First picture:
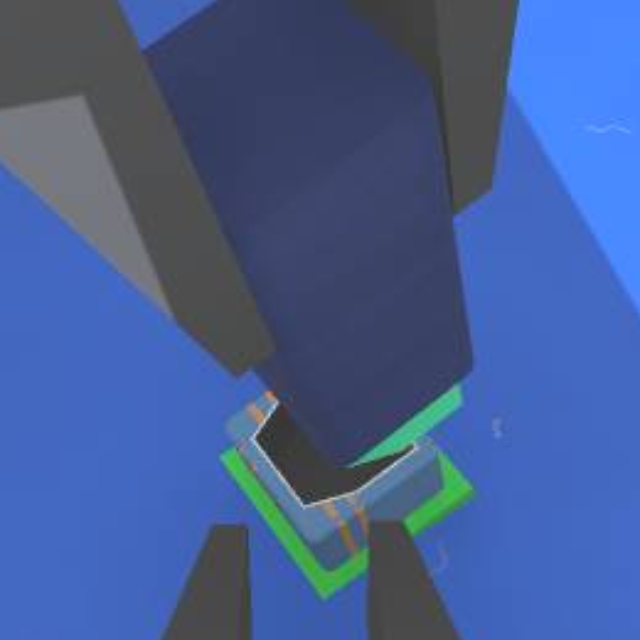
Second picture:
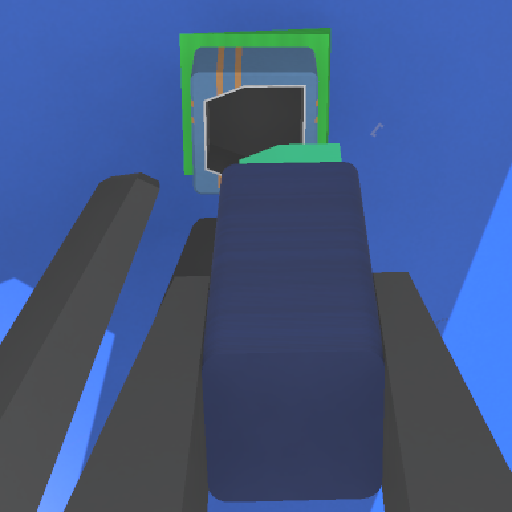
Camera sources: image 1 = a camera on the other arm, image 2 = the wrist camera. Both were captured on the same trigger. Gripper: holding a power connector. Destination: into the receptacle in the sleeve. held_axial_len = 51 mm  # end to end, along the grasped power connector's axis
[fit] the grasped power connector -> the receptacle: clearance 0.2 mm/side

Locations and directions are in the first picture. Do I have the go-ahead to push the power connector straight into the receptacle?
No. Move the power connector 5.9 mm left and 2.2 mm away from the camera. Then guide it straight in.
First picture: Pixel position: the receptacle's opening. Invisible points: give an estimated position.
(328, 436)
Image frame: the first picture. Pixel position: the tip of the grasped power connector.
(369, 395)
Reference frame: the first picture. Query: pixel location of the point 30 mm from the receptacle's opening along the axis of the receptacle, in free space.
(274, 305)
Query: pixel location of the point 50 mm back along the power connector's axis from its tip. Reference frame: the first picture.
(263, 93)
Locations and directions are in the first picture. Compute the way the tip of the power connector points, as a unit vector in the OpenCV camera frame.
[0.18, 0.44, 0.88]
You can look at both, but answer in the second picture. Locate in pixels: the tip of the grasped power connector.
(290, 191)
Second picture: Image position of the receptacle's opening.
(254, 135)
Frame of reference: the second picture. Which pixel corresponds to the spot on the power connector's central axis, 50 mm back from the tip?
(294, 425)
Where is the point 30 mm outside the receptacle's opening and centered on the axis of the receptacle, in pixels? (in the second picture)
(255, 236)
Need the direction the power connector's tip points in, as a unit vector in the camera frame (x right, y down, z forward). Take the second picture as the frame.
[-0.03, -0.41, 0.91]
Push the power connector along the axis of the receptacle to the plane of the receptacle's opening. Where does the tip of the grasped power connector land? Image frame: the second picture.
(288, 159)
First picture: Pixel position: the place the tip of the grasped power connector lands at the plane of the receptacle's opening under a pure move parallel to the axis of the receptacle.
(381, 435)
